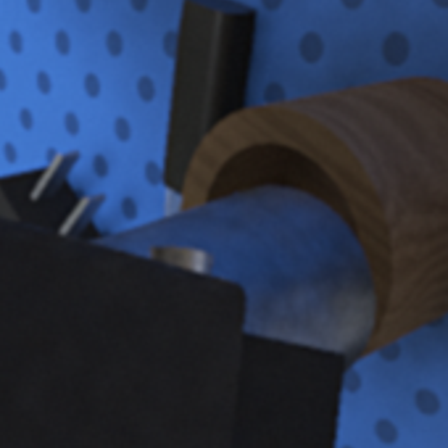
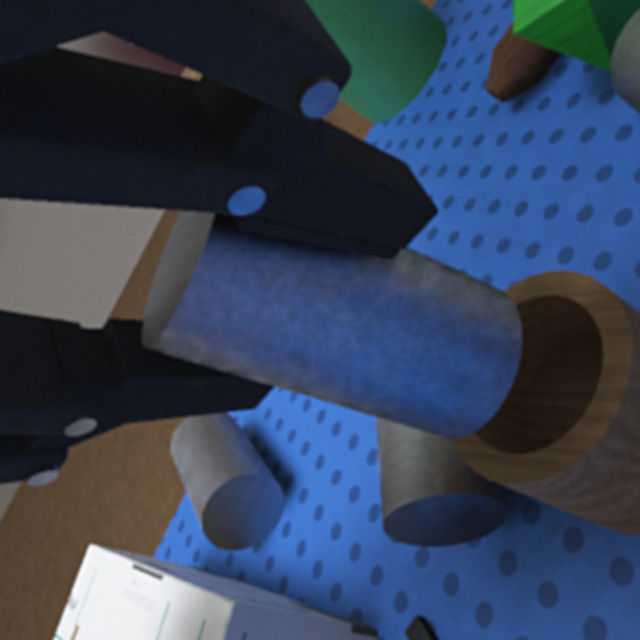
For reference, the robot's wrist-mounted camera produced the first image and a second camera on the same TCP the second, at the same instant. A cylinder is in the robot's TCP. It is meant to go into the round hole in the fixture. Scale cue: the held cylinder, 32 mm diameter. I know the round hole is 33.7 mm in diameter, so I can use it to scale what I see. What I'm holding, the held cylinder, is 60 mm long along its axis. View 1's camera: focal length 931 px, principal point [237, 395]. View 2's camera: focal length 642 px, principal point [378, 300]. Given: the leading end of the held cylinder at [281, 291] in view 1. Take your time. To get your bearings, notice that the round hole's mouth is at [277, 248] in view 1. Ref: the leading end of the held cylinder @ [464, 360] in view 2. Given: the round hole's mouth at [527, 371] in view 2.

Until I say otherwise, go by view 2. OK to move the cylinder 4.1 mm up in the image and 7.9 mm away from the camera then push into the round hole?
Not yet. That move goes the wrong way. Swing the cylinder's rear end 6° up in the image and 4° toward the camera, pivoting on its leading end. Shift the cylinder 4.1 mm up in the image and 7.9 mm toward the camera. Then slide it straight in.
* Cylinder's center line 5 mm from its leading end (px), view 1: [263, 299]
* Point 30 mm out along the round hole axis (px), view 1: [141, 296]
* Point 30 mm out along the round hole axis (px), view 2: [421, 310]
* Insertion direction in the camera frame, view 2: [0.74, 0.41, 0.53]
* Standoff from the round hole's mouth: 9.0 mm
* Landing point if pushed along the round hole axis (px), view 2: [493, 375]
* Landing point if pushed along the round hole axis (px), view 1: [317, 276]

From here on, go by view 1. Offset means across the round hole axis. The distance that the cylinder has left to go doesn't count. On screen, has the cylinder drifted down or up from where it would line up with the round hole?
Down

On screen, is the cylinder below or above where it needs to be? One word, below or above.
below
